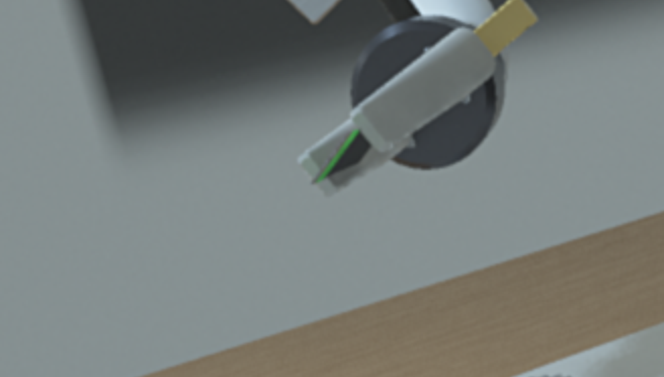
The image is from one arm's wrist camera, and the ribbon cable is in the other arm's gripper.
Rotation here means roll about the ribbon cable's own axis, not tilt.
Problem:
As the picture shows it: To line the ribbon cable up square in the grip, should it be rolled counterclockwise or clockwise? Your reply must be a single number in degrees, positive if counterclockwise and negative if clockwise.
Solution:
-12
